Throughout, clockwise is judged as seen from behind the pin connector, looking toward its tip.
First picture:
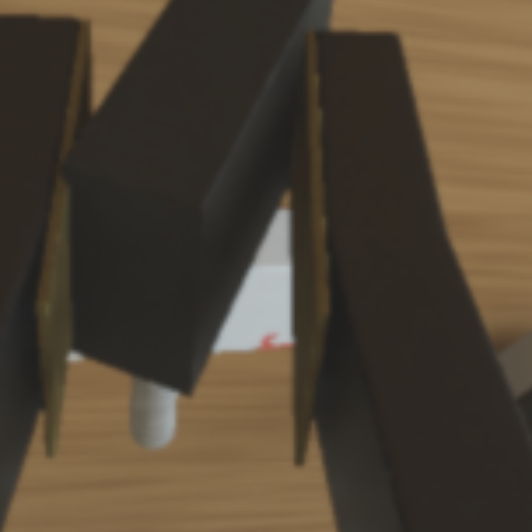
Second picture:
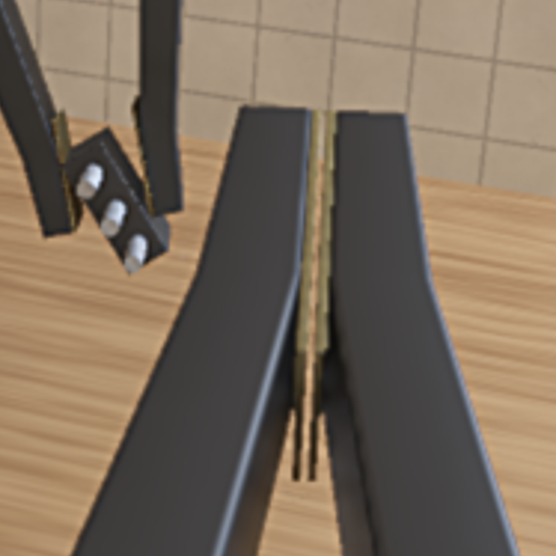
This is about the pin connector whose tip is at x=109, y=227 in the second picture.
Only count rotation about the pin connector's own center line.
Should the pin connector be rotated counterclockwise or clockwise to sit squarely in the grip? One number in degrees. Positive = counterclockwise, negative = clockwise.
+21
